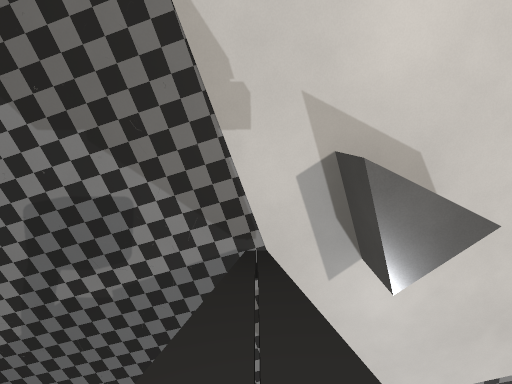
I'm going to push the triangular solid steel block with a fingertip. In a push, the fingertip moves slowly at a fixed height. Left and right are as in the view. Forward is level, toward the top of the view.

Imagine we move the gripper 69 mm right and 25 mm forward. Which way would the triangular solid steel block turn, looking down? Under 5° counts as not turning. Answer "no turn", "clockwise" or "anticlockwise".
no turn
